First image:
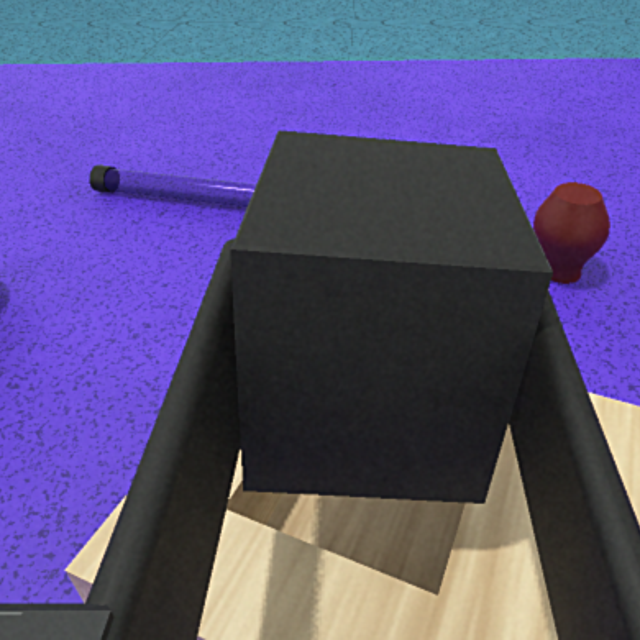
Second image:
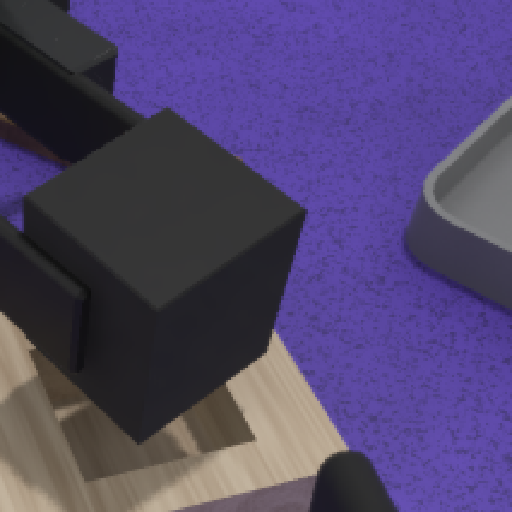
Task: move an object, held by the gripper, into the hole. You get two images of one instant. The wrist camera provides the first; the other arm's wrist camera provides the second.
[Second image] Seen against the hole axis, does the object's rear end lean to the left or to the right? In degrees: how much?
1° left
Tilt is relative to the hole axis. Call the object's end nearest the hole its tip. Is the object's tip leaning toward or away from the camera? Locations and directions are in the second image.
It's leaning away from the camera.
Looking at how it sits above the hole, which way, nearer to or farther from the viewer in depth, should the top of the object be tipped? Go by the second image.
Away from the viewer
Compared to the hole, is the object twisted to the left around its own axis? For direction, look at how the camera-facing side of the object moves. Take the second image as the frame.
no
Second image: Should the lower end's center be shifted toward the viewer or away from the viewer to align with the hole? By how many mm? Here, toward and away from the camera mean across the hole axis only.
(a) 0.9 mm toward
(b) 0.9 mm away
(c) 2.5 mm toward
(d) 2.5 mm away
a
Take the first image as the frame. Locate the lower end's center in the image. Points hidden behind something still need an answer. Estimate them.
[366, 407]
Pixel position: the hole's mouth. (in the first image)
[369, 454]
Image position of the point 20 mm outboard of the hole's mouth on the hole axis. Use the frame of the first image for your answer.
[368, 384]
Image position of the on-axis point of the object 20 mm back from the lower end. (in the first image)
[375, 321]
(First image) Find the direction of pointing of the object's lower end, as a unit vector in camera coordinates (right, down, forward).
[-0.09, 0.85, 0.52]
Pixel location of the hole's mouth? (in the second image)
[138, 393]
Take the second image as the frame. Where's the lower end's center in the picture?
[144, 346]
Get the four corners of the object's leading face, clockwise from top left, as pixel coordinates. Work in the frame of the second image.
[27, 338], [148, 257], [263, 353], [138, 444]
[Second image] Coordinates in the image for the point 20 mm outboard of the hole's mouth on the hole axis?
[148, 334]
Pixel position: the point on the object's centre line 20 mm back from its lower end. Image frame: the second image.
[151, 286]
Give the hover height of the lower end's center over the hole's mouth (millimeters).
15.0
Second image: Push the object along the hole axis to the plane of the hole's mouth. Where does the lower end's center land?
[136, 390]
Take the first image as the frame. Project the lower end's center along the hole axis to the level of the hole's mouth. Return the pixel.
[367, 459]
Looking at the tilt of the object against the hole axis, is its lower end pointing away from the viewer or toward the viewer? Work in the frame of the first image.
toward
